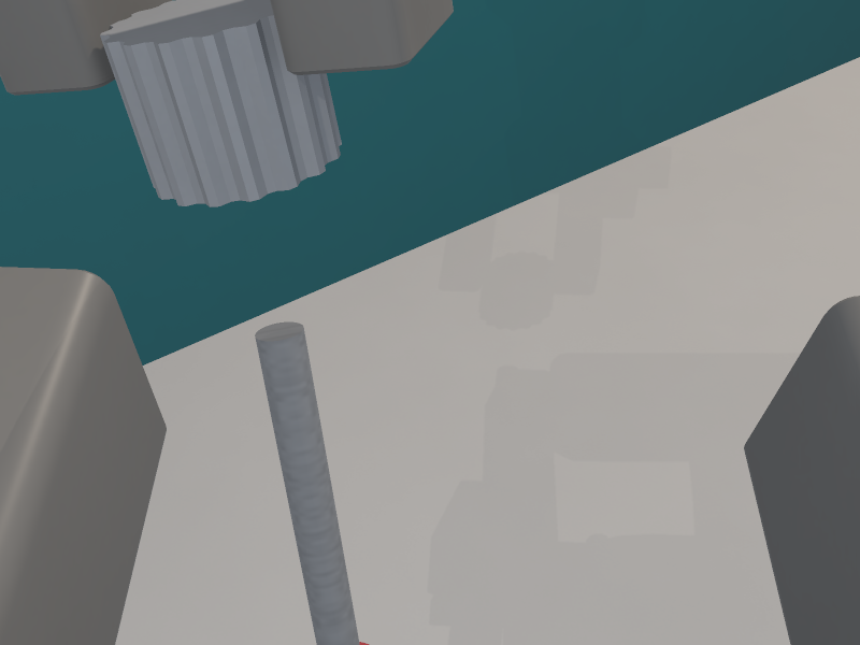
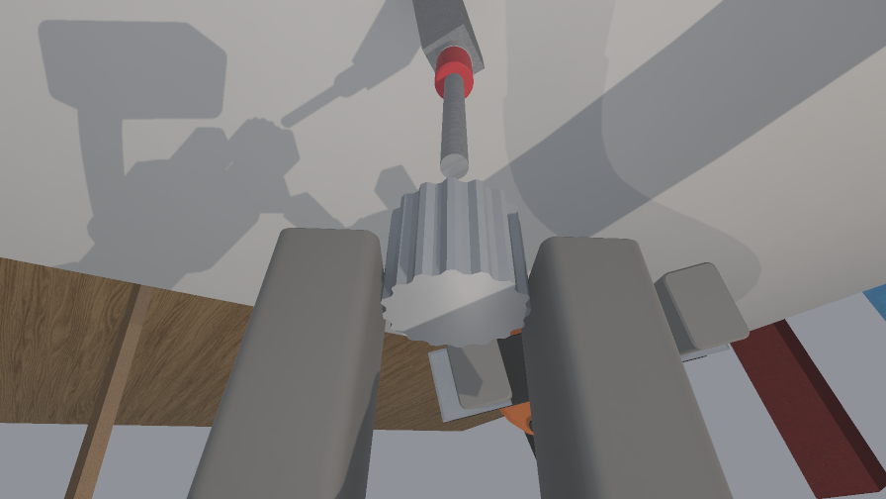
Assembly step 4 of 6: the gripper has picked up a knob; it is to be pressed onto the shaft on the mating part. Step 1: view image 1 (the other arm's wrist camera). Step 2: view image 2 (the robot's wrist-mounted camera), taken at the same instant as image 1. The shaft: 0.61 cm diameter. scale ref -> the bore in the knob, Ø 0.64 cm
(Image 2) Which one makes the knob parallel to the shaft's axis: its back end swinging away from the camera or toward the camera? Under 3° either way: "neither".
toward

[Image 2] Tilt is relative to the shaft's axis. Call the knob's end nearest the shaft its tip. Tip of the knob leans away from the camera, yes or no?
No

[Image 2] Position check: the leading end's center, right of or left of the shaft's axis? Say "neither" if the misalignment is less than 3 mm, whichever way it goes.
neither
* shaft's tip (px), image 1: [279, 331]
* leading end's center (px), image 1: [248, 164]
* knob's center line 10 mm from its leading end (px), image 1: [224, 79]
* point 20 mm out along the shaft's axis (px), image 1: [249, 174]
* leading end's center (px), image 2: [455, 226]
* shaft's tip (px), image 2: [454, 167]
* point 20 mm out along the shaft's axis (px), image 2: [454, 222]
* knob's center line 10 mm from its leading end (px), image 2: [455, 273]
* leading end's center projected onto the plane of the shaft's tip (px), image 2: [454, 166]
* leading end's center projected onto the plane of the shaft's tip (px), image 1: [280, 331]
